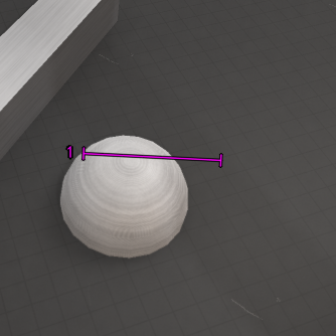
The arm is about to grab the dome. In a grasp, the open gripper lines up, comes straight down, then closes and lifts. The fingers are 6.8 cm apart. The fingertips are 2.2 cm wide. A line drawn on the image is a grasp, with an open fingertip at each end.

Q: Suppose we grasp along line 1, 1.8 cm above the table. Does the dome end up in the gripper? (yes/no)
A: no
